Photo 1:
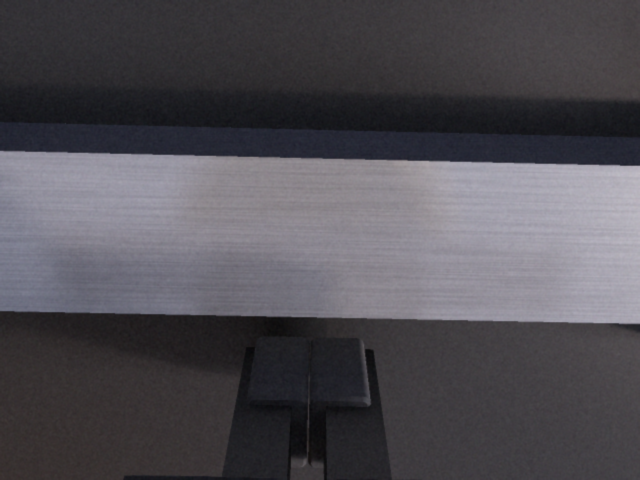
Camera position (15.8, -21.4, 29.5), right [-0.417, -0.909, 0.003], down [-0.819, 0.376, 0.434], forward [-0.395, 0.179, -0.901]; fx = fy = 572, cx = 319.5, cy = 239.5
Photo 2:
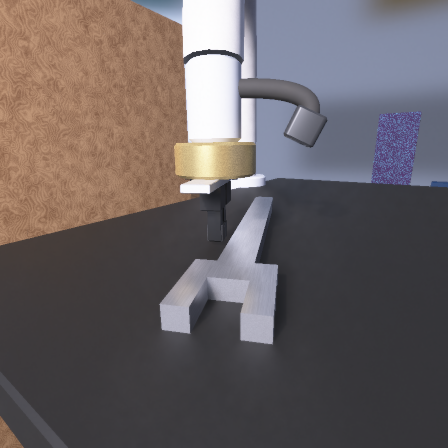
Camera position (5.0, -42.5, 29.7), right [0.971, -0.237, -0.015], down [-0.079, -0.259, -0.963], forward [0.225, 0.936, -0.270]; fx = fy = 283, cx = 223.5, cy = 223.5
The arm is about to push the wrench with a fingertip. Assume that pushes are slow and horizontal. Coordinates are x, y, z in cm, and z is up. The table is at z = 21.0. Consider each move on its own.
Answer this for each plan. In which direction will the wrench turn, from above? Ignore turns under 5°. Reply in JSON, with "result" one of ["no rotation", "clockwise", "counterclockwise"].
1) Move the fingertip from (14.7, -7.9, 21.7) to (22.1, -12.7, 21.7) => {"result": "clockwise"}
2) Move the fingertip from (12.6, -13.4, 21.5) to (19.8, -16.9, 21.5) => {"result": "clockwise"}
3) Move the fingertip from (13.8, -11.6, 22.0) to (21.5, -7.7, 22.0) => {"result": "clockwise"}
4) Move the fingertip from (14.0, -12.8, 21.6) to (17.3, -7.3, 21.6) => {"result": "no rotation"}
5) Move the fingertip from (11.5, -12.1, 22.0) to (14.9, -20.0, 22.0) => {"result": "clockwise"}
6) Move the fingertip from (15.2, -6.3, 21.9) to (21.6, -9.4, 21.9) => {"result": "clockwise"}
